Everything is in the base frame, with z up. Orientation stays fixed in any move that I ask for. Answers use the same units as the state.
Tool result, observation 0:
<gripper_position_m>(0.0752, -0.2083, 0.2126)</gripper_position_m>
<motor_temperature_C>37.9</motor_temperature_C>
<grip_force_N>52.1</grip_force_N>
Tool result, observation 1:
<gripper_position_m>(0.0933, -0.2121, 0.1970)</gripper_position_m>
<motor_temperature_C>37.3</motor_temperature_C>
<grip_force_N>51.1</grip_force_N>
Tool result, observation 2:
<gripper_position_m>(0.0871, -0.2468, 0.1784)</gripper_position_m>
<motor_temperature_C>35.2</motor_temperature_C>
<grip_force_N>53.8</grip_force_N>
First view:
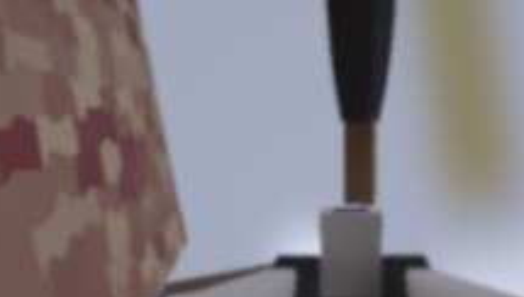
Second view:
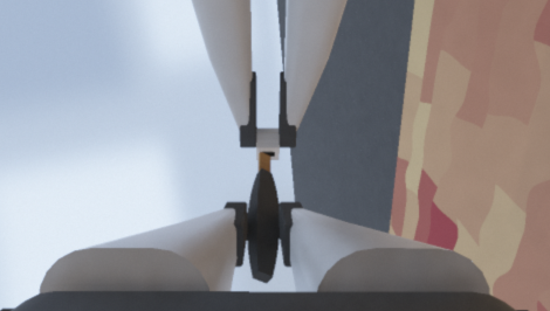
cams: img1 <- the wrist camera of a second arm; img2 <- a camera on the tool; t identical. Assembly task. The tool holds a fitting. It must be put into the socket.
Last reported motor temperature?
35.2 C

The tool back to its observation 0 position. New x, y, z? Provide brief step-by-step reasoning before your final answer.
Now at (0.0871, -0.2468, 0.1784)
Move by (-0.0119, 0.0385, 0.0342)
x: 0.0871 - 0.0119 = 0.0752
y: -0.2468 + 0.0385 = -0.2083
z: 0.1784 + 0.0342 = 0.2126
Answer: (0.0752, -0.2083, 0.2126)
